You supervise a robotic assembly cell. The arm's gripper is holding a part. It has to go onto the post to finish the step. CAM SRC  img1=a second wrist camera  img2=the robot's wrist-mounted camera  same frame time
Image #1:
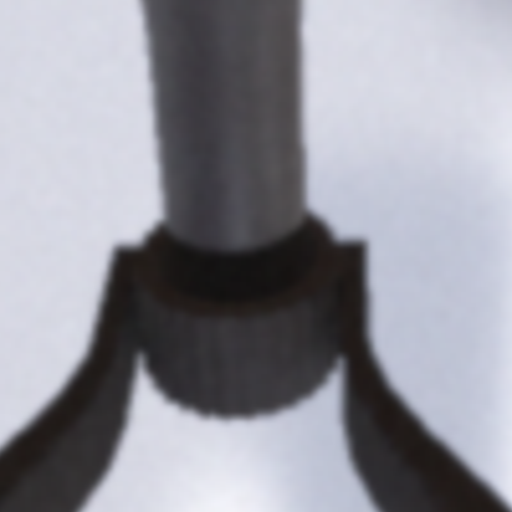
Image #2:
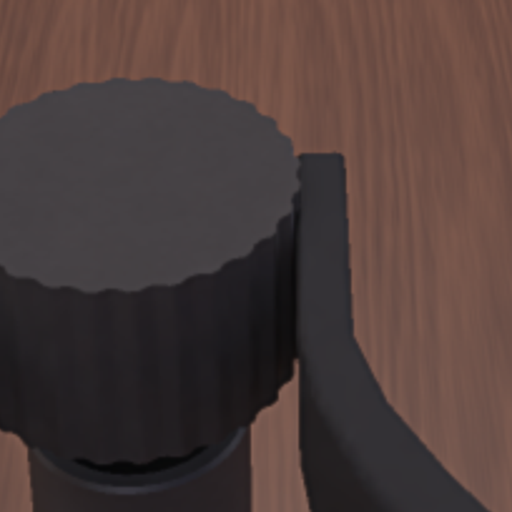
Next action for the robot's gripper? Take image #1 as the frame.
It's lined up and straight, so guide it straight on.
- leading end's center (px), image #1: (237, 252)
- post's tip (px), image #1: (235, 208)
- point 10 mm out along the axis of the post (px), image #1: (239, 289)
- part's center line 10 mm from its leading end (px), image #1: (242, 330)
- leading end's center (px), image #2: (133, 342)
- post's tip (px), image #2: (137, 407)
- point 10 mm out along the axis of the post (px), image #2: (130, 283)
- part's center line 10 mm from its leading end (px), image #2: (126, 212)
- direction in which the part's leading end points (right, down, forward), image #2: [-0.02, 0.88, 0.48]
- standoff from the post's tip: 5 mm
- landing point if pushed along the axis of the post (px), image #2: (137, 407)
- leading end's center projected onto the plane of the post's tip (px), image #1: (235, 208)
